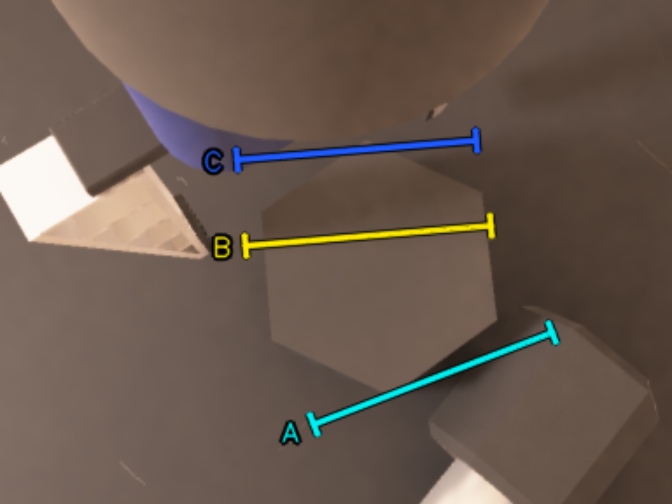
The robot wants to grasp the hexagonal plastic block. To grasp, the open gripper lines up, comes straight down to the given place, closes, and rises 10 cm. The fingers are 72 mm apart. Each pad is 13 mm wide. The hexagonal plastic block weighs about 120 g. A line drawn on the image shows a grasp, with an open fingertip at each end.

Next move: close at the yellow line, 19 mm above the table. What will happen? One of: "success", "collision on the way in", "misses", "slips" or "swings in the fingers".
success
